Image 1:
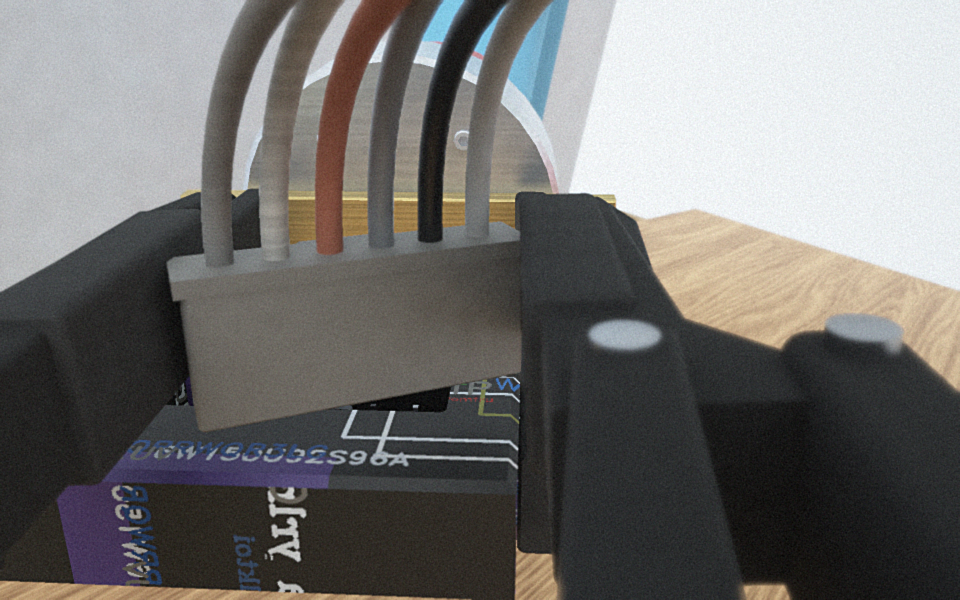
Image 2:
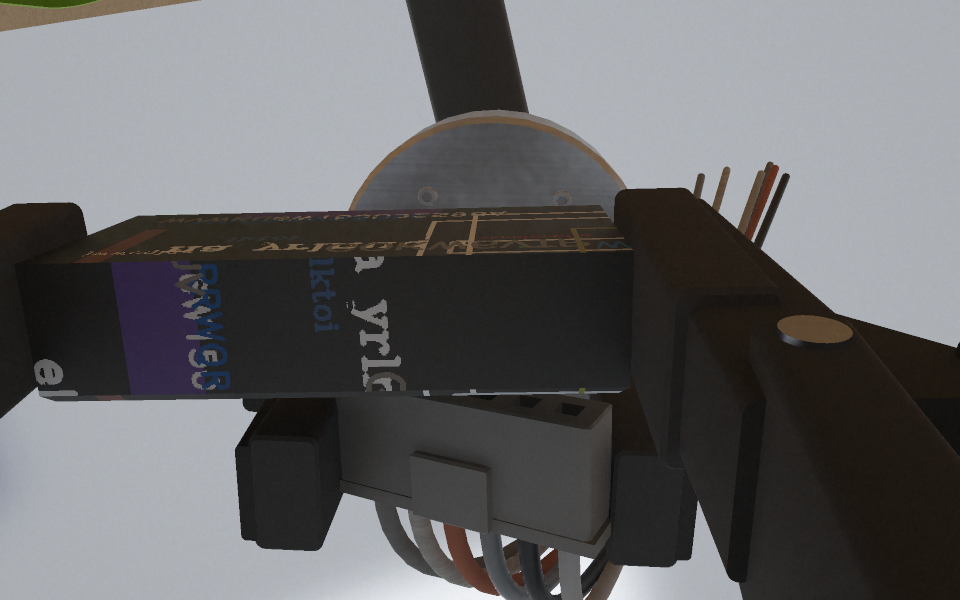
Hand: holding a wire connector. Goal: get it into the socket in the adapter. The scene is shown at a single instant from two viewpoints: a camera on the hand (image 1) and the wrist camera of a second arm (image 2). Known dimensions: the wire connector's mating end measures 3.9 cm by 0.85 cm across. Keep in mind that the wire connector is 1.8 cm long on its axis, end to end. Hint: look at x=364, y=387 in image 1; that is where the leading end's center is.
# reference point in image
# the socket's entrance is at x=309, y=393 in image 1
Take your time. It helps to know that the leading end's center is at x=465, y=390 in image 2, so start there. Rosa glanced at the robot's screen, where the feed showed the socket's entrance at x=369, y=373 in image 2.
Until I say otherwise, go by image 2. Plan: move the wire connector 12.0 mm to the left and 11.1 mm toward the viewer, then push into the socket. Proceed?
No. Twist the wire connector 27° clockwise, as seen from its rear end. Then make that move, and push it straight in.

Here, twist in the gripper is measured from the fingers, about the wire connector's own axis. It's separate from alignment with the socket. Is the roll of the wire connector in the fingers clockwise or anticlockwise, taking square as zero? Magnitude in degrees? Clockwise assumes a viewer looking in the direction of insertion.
25° anticlockwise
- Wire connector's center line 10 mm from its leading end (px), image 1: x=359, y=310
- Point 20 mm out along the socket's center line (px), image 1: x=297, y=257
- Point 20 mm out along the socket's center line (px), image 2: x=380, y=523
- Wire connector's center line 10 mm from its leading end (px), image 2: x=468, y=457
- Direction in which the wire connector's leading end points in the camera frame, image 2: [-0.03, -0.96, -0.27]
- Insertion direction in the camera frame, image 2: [-0.03, -0.96, -0.27]
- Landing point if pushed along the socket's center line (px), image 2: x=464, y=338
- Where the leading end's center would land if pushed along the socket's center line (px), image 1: x=367, y=440
